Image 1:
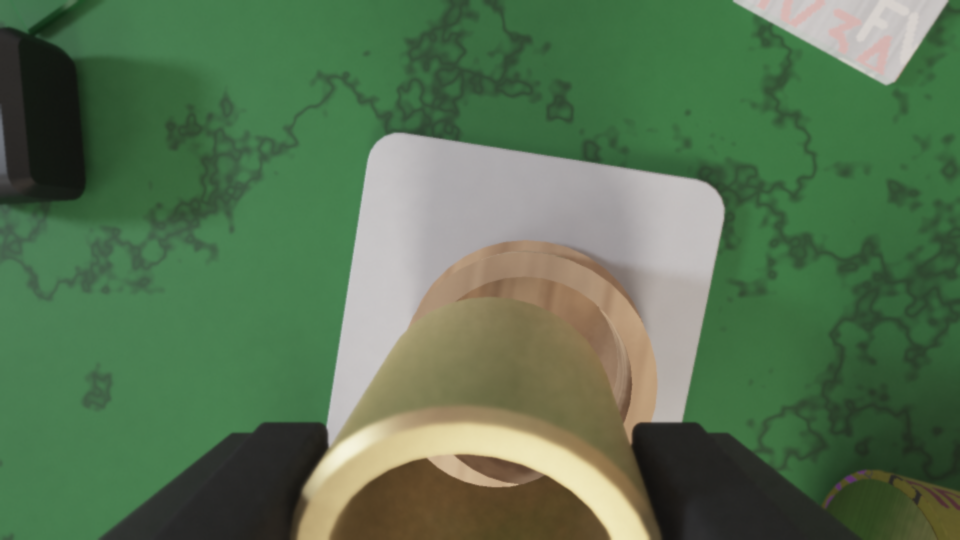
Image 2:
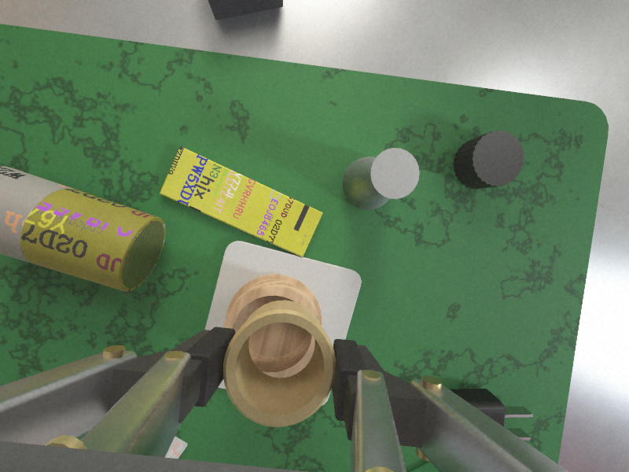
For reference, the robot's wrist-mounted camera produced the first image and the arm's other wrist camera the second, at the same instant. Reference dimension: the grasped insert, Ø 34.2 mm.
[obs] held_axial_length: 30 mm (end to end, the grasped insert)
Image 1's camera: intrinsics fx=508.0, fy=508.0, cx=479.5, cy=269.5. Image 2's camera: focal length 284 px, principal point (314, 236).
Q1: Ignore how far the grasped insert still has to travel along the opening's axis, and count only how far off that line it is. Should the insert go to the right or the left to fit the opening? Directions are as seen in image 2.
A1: It should go to the left.
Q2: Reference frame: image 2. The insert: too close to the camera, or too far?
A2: Too close
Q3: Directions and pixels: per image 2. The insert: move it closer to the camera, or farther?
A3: Farther
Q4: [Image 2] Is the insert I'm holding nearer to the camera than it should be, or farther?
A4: It's nearer than it should be.
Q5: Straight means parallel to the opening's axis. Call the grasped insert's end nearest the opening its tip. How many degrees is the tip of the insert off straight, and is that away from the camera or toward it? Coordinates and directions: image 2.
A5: 12°, away from the camera
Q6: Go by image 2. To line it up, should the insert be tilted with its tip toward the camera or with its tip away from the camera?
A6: Tilt it 12° with its tip toward the camera.
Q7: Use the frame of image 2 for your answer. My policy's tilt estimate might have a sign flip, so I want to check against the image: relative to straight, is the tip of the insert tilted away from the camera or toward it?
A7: The tip is tilted away from the camera.
